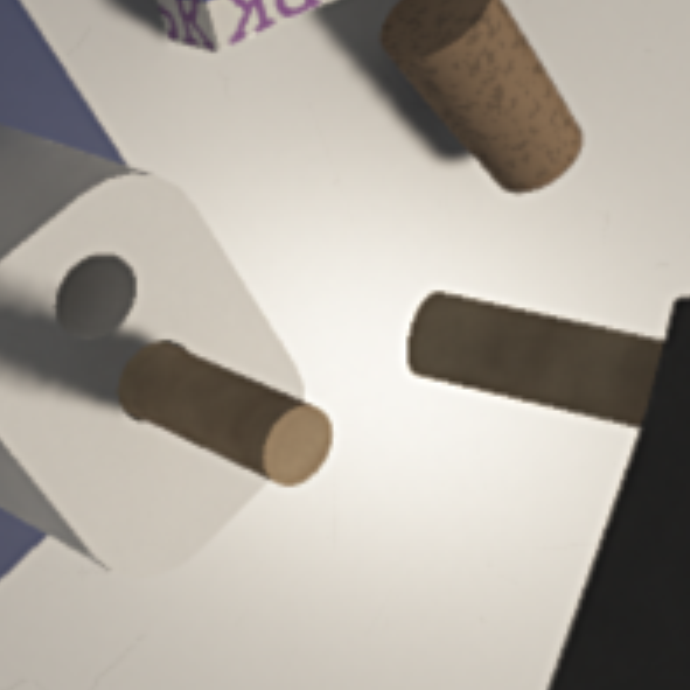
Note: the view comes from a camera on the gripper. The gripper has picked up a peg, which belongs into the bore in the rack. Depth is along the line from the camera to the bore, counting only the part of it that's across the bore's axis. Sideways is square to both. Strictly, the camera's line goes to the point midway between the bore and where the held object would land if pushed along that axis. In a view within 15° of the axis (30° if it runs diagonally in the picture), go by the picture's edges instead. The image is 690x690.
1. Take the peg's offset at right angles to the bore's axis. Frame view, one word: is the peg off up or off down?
up
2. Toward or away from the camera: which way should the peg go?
Toward the camera
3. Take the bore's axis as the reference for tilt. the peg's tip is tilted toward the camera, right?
yes
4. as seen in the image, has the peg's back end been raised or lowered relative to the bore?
it's been raised.
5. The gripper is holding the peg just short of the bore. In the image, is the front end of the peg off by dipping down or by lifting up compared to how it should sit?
down
